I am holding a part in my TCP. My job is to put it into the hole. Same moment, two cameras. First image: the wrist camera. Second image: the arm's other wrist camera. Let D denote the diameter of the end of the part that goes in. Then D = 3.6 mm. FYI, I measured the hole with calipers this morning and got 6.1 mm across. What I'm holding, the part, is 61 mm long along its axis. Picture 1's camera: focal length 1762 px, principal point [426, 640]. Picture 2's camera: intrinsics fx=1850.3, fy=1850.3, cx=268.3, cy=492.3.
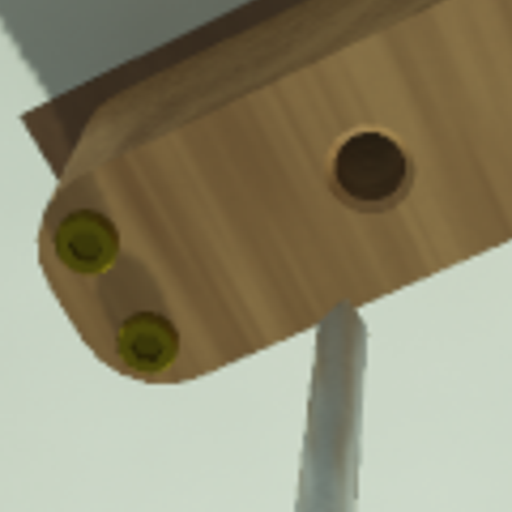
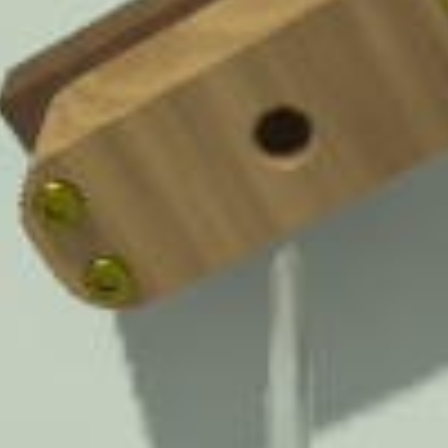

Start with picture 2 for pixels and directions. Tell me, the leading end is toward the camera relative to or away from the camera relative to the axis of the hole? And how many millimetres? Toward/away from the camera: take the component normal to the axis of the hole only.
0 mm
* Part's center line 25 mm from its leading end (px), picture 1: [329, 469]
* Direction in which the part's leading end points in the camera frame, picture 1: [0.00, -0.56, 0.83]
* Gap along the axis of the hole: 28 mm
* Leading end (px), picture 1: [345, 302]
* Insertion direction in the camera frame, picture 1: [0.00, -0.56, 0.83]
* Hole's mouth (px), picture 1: [370, 170]
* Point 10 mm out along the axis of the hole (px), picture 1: [366, 213]
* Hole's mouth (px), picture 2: [283, 137]
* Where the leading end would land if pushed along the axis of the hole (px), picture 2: [292, 136]
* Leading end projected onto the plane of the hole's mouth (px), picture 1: [357, 169]
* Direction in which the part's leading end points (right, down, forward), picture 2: [0.02, -0.54, 0.84]
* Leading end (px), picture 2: [291, 244]
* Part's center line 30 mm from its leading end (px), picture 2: [288, 396]
